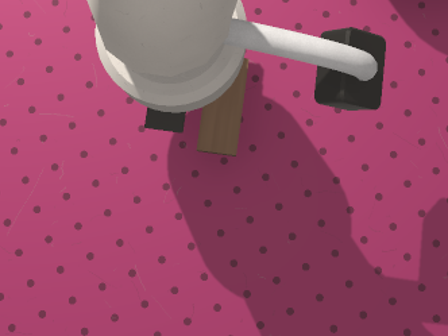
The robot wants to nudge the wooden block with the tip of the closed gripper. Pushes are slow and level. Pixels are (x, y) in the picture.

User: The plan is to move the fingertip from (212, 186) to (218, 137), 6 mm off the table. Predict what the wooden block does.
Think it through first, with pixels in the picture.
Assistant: In the picture, it goes mostly up.
The center of mass is at (223, 105).
The push's line passes through the center of mass.
Pushing up, through the center of mass, slides it with almost no turn.
Answer: It slides along with almost no turn.
